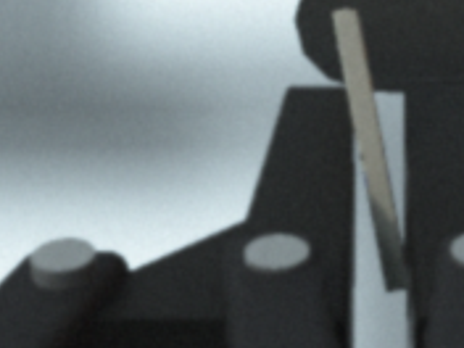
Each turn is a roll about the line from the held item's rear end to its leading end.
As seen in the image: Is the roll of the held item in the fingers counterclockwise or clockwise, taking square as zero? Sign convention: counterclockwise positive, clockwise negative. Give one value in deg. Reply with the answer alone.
+10
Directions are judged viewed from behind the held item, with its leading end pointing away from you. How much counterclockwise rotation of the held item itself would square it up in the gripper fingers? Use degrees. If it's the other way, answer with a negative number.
-10
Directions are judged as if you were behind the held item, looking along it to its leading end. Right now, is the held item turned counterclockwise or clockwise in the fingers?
counterclockwise
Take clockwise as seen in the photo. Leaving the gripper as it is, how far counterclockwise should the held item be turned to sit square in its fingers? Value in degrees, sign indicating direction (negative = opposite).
-10
